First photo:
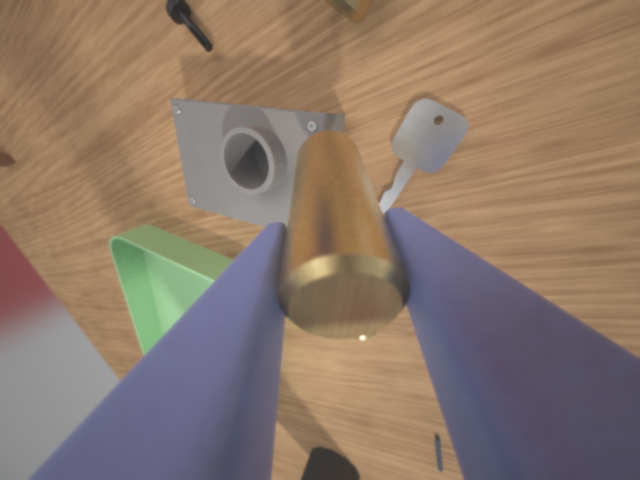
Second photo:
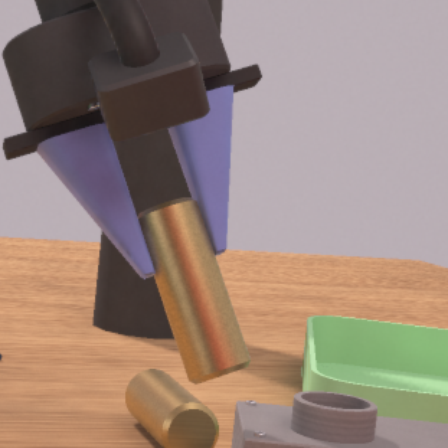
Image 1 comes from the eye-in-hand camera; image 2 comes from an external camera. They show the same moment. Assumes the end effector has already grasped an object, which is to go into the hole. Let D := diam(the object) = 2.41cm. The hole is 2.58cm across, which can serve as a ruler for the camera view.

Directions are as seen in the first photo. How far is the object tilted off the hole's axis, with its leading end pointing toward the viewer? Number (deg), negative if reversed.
-19
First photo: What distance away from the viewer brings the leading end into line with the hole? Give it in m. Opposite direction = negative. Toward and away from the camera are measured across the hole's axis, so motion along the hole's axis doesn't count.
0.0433
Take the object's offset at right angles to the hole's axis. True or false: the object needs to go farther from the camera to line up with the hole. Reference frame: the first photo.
True
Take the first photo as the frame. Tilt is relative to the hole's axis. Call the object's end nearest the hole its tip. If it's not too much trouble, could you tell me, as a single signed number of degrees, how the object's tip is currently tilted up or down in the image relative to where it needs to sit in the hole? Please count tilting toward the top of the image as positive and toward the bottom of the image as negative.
+20°
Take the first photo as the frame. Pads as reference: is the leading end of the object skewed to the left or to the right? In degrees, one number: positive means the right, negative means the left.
0
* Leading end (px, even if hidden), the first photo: [327, 161]
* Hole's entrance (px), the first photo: [245, 162]
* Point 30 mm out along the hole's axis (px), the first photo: [194, 174]
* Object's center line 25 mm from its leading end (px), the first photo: [331, 194]
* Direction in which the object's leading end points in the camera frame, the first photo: [-0.02, -0.65, 0.76]
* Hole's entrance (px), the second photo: [335, 400]
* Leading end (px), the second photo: [221, 375]
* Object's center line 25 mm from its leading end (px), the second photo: [199, 310]
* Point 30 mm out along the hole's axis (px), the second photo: [344, 320]
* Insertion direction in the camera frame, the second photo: [-0.10, 0.99, 0.02]
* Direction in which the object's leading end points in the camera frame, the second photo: [0.31, 0.93, -0.20]
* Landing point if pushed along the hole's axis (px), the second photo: [220, 392]
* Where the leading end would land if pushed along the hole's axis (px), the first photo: [333, 159]
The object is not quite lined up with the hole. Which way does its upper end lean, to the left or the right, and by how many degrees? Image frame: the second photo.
To the left, 26°
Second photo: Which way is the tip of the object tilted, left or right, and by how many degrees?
Right, 26 degrees
